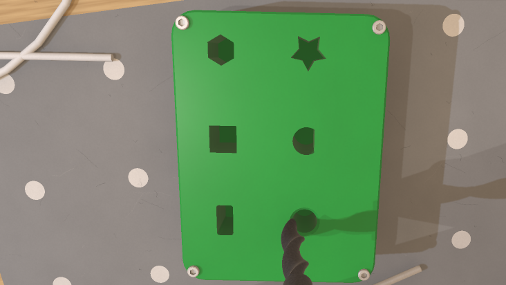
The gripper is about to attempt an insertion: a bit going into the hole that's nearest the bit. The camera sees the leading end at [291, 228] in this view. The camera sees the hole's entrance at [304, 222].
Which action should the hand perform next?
Swing the bit's rear end 3 deg to the left, pivoting on its leading end. Move the bit 6.2 mm to the right and 3.0 mm toward the viewer. Then guide it straight in.
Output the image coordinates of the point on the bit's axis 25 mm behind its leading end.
[293, 248]
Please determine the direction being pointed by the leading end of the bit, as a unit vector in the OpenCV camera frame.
[-0.06, -0.27, 0.96]
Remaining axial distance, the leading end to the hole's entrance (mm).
1.9 mm
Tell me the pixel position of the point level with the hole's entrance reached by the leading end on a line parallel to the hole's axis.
[291, 227]
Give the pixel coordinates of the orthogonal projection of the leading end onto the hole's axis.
[304, 223]
